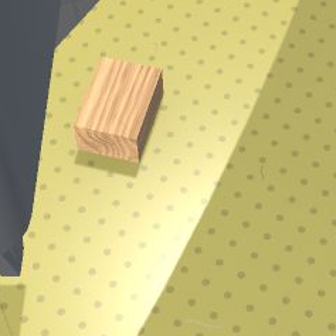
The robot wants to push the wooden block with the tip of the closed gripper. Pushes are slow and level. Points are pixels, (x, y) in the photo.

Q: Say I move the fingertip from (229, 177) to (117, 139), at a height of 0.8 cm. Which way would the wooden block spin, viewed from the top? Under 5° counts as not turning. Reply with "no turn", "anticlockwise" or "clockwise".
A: clockwise
